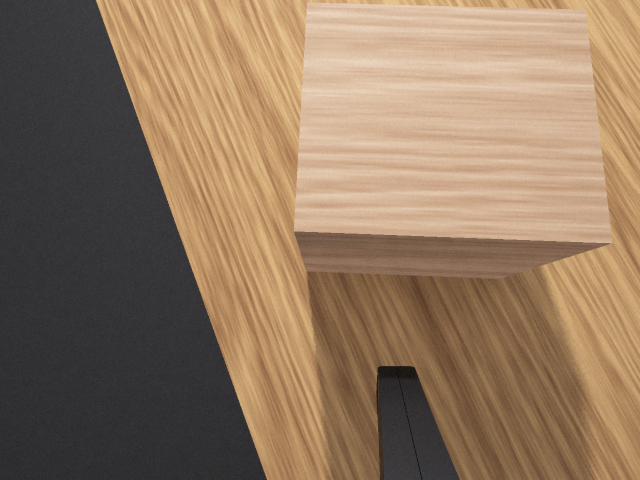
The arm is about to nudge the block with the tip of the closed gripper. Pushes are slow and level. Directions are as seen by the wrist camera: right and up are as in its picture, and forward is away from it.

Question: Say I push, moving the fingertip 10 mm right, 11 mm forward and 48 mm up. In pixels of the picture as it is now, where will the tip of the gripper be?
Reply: [419, 208]

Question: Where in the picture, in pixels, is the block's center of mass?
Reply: [419, 164]

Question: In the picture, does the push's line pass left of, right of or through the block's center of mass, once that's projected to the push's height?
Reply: Through it

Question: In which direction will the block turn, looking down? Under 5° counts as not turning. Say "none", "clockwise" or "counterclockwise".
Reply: none

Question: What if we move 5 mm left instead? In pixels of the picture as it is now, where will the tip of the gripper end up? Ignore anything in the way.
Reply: [377, 376]

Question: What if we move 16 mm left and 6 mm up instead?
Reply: [338, 356]

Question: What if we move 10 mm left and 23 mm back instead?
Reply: [369, 409]
